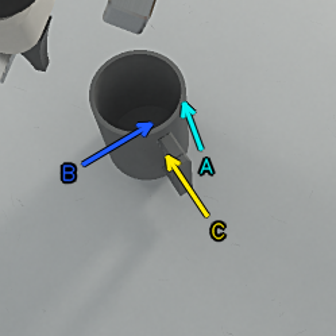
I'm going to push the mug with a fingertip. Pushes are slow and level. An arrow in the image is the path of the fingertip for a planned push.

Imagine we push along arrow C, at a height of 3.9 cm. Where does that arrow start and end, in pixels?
From [206, 215] to [167, 157]

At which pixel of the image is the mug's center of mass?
[148, 127]

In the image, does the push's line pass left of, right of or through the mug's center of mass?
Through it

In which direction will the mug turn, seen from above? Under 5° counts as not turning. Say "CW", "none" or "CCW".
none
